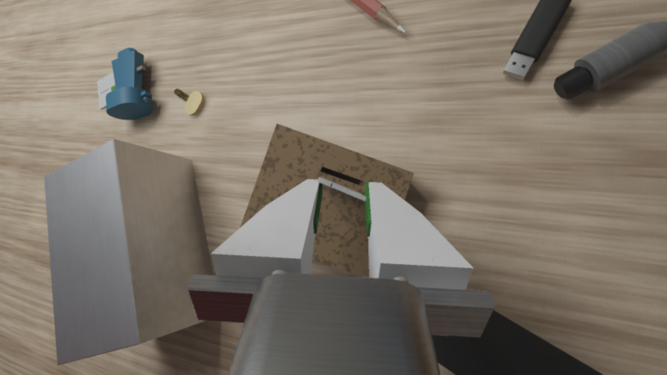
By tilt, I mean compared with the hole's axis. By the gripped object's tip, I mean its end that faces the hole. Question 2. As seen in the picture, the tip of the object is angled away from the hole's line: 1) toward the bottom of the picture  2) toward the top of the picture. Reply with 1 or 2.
2

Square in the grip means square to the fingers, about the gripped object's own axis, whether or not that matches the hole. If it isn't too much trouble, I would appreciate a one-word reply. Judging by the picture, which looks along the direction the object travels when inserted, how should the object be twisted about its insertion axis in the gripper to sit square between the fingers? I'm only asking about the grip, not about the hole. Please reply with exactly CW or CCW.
CCW

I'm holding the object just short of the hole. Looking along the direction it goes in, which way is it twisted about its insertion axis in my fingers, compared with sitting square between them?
Clockwise

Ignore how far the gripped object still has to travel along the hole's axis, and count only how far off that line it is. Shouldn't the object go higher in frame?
Yes

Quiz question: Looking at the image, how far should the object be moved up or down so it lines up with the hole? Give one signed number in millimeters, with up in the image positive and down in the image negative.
+6 mm

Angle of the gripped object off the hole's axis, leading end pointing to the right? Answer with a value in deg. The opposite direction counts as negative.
1

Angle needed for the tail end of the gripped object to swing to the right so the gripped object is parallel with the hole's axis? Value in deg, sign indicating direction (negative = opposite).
1

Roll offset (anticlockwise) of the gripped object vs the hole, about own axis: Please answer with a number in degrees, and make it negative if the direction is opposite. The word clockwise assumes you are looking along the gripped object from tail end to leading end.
-3
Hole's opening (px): (342, 176)
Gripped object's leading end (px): (339, 186)
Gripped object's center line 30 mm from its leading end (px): (342, 189)
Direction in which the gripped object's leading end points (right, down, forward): [-0.03, -0.05, 1.00]

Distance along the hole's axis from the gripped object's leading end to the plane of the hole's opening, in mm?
Can't tell exactly from nearly end-on: probably 0 to 16 mm. A look from the side would settle it.
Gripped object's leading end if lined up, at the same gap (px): (342, 176)
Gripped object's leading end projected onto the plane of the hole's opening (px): (338, 186)
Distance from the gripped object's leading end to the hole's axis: 6 mm
